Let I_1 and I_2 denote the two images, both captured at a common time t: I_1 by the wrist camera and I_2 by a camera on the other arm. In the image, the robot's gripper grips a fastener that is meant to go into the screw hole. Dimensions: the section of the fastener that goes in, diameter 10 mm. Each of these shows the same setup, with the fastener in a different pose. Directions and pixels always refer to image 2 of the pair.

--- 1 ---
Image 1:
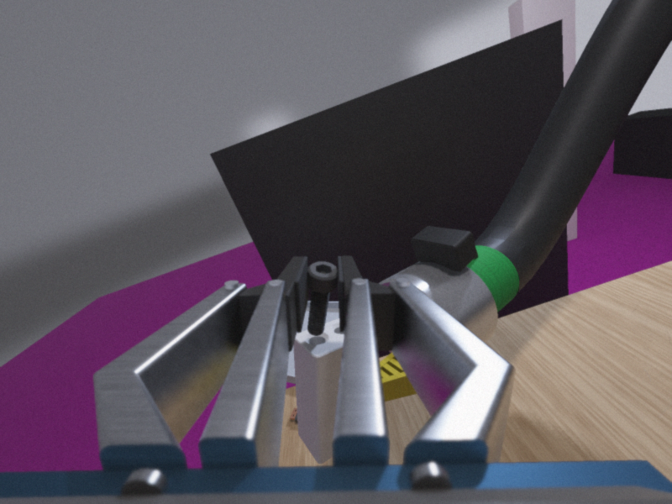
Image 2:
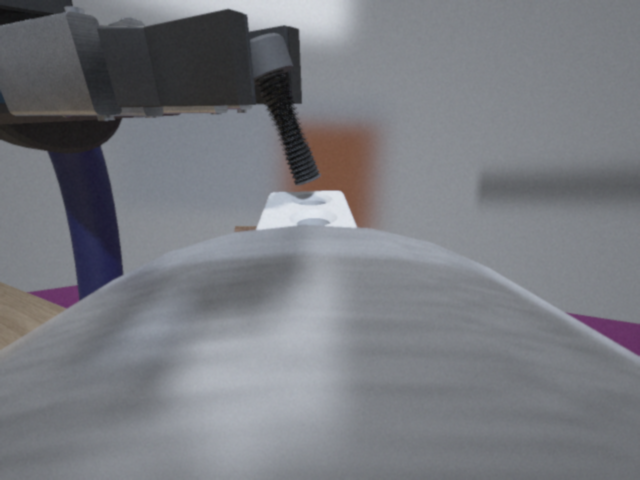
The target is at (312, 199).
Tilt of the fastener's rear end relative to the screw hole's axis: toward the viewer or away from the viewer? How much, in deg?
3 degrees away
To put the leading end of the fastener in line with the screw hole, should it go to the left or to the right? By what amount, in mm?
1 mm right

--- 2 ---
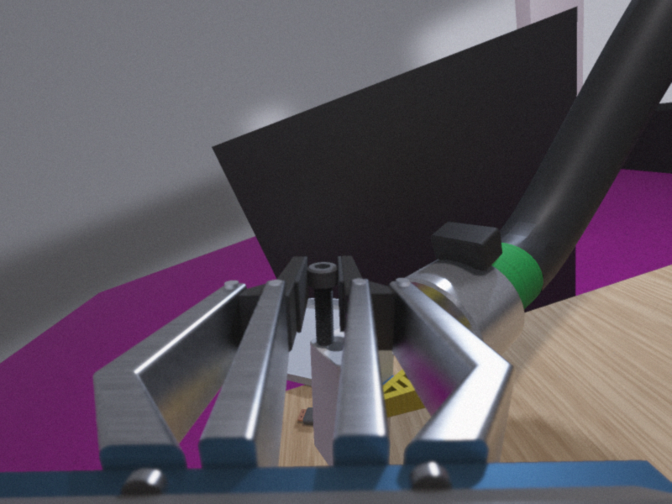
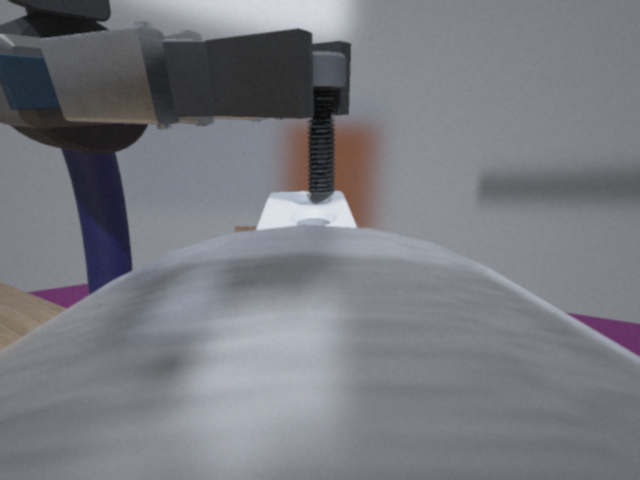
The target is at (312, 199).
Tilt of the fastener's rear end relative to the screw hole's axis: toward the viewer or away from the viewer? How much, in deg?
1 degree away
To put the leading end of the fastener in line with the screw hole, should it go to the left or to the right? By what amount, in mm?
3 mm left

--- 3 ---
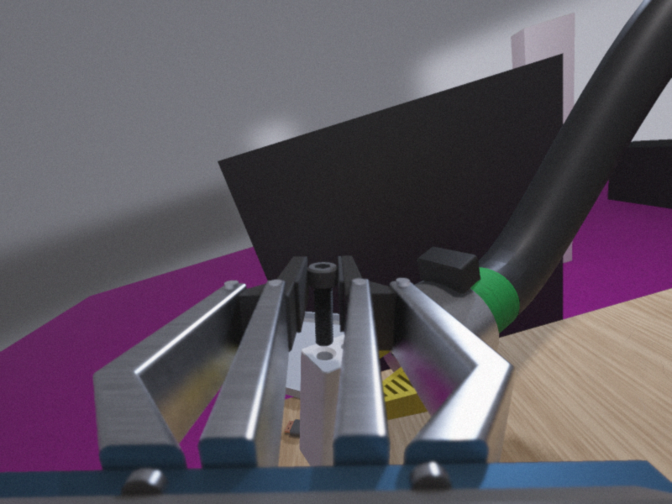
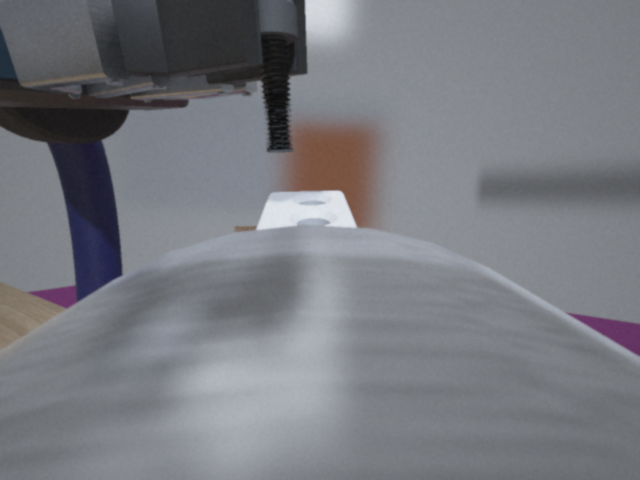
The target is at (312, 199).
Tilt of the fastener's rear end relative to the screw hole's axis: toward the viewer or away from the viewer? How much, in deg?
4 degrees away
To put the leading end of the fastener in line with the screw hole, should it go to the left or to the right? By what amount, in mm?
10 mm right

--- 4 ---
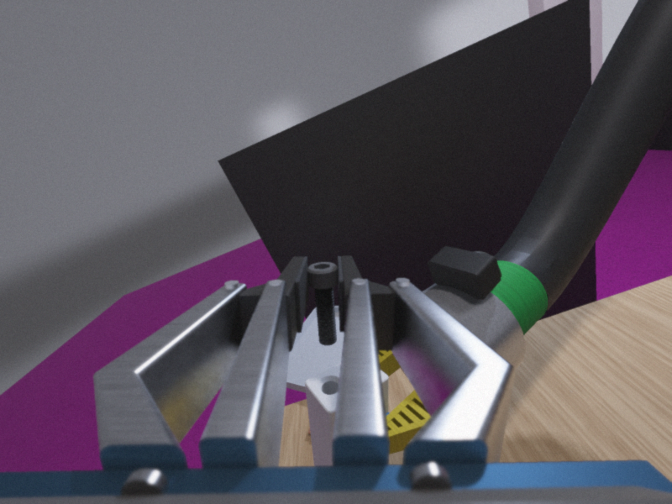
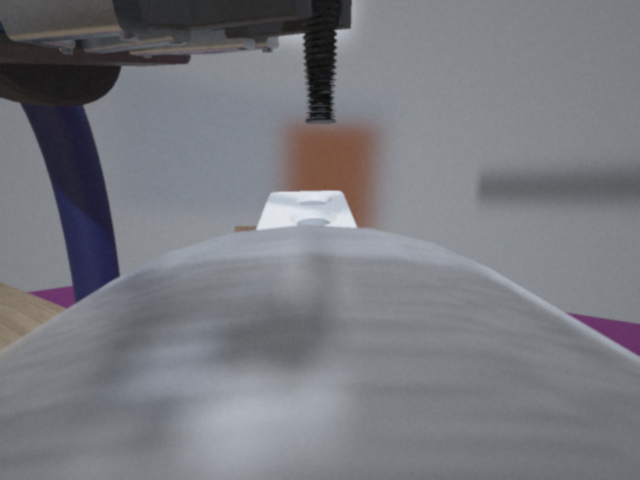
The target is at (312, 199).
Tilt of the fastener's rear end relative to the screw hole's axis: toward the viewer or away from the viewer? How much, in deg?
0 degrees
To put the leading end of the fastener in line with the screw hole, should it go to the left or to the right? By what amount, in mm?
3 mm left
